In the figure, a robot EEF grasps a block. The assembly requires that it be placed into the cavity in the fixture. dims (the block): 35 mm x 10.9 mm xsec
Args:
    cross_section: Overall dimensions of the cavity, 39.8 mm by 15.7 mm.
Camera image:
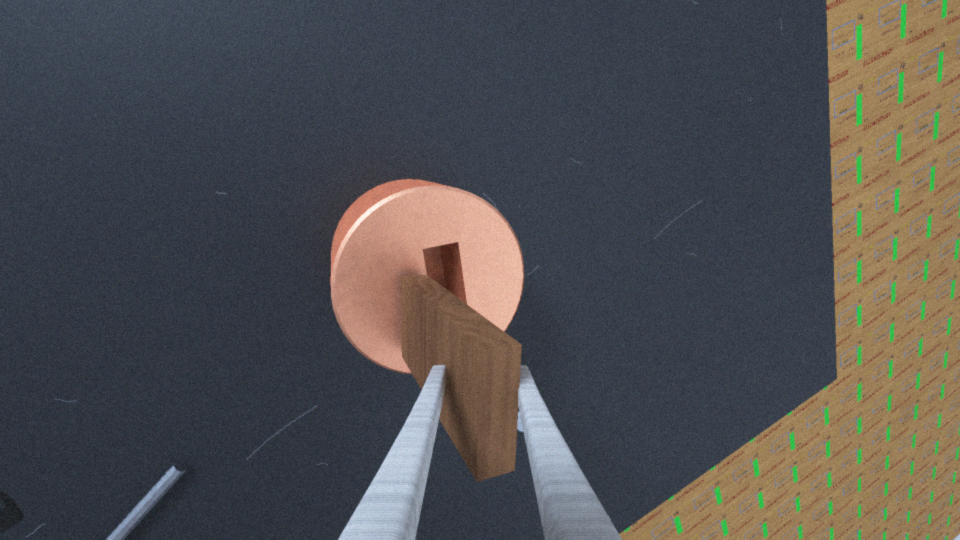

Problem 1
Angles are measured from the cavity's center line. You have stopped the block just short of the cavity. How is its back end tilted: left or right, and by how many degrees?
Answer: Right, 4.6°
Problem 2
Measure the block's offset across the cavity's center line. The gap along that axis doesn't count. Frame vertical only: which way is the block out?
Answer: Toward the bottom
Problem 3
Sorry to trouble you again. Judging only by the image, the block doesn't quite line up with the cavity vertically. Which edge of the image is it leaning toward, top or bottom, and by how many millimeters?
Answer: Bottom, 8.9 mm
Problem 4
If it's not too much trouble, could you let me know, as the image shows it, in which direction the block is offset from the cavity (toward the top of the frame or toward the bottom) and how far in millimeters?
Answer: Toward the bottom of the frame, 8.9 mm
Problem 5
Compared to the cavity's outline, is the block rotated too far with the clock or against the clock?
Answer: with
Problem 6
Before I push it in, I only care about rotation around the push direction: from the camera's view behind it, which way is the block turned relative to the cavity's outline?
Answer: Clockwise
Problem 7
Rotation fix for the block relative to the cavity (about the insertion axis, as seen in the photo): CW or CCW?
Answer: CCW
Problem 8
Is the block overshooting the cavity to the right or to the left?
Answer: left
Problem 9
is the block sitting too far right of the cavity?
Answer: no
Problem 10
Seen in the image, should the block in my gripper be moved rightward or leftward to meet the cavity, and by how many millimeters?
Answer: Rightward, 15.8 mm
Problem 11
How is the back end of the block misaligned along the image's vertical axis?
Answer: Tilted up
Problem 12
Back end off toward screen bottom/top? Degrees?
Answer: Toward screen top, 2.4°
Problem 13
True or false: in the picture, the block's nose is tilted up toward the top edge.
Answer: False
